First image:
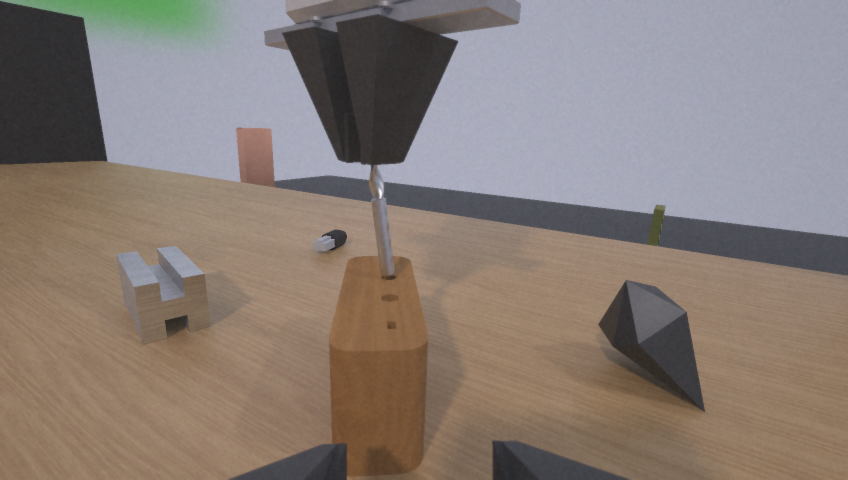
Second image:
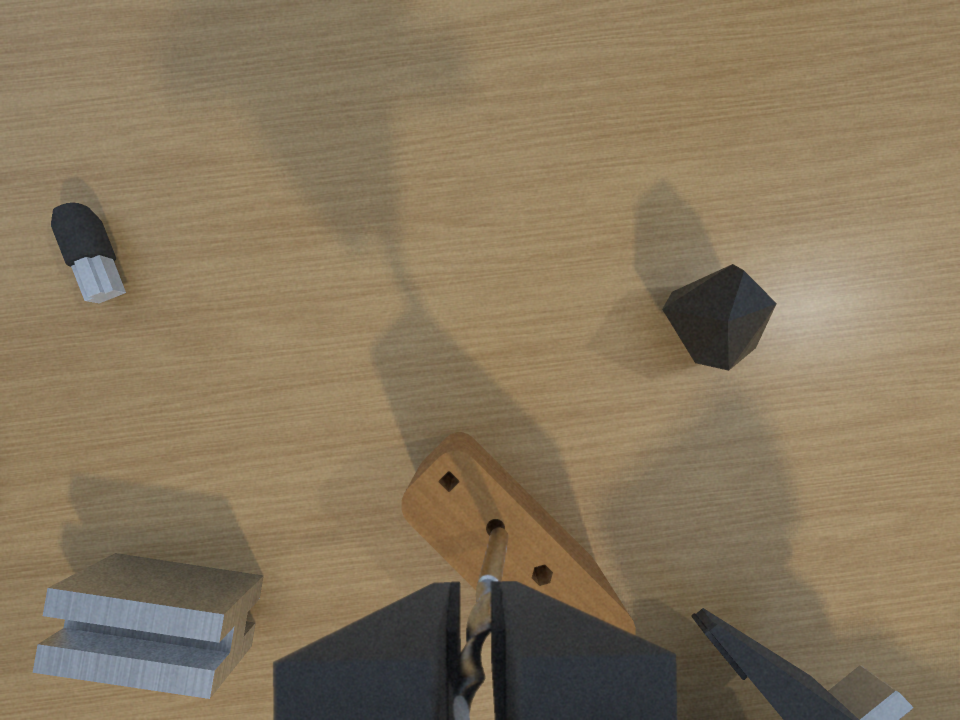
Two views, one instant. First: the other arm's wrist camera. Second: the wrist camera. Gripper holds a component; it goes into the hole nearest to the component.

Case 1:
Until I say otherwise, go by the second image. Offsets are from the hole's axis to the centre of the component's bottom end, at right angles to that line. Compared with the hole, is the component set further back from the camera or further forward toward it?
Further back

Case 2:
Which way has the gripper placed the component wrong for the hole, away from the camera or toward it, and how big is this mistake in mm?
Away from the camera, 1.8 mm.

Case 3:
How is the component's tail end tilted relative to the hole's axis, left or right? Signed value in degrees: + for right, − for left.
-9

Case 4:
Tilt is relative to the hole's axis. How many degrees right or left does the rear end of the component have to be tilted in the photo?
9° right.

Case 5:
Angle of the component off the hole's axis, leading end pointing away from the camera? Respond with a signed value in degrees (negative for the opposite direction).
-1
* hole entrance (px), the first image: (388, 277)
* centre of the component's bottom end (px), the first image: (387, 274)
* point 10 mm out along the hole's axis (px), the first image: (389, 254)
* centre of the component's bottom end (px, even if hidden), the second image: (499, 535)
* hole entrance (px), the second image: (495, 528)
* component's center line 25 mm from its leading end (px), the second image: (491, 575)
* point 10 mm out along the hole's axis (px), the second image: (497, 540)
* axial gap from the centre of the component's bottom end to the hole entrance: 1.9 mm
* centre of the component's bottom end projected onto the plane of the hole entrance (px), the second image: (499, 533)
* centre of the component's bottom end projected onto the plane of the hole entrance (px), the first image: (387, 279)

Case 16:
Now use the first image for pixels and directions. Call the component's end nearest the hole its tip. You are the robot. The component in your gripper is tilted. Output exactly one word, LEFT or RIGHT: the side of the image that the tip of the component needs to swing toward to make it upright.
LEFT
